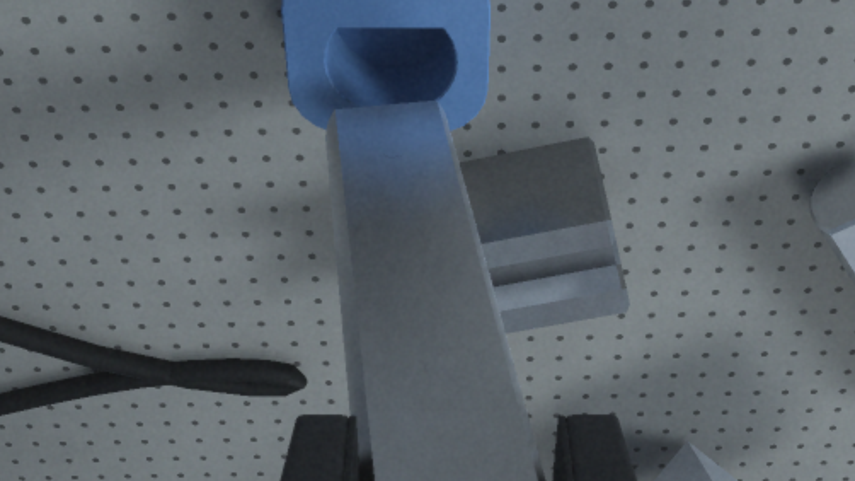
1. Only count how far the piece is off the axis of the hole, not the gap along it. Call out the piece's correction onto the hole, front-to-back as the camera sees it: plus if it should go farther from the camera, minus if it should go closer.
-9 mm
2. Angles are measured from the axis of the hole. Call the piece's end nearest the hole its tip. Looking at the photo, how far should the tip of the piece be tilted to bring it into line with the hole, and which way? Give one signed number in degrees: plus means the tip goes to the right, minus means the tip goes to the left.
9°
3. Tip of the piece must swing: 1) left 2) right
2
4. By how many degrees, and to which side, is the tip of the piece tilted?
9° to the left
